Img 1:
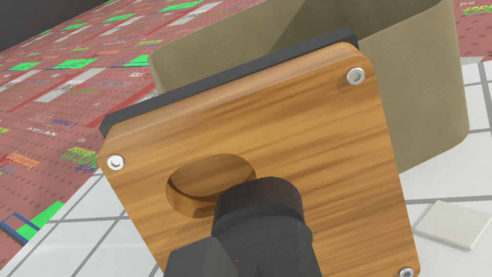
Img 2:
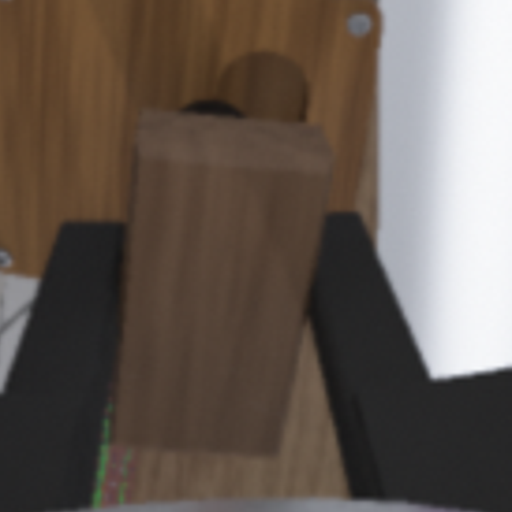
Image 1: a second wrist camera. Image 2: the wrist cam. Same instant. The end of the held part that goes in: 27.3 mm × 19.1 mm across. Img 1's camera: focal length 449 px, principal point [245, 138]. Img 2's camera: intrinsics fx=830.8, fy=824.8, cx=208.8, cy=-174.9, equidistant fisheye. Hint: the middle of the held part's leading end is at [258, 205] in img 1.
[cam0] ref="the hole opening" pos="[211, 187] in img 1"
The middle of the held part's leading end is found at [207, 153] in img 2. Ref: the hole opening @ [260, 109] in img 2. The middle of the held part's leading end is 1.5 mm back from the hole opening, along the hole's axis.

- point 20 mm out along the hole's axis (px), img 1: [211, 227]
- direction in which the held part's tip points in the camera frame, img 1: [0.04, -0.42, 0.91]
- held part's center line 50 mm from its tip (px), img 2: [210, 258]
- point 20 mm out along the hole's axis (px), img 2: [260, 148]
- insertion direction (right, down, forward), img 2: [0.06, -0.07, 1.00]
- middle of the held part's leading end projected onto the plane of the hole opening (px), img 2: [207, 150]
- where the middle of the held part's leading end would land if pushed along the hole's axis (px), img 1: [258, 202]

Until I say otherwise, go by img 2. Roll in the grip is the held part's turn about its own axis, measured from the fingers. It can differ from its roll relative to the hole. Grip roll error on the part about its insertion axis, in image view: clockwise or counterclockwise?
clockwise

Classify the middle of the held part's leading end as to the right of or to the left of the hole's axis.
left

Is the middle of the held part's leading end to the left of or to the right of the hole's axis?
left

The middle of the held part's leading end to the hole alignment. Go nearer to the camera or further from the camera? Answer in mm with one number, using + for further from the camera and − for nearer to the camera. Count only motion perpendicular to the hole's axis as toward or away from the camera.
-11.2

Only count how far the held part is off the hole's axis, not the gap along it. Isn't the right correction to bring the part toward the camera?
Yes

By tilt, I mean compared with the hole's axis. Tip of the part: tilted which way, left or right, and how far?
4° to the left

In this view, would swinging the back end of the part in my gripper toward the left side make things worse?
No

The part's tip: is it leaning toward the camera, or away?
away

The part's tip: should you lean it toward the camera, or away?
toward
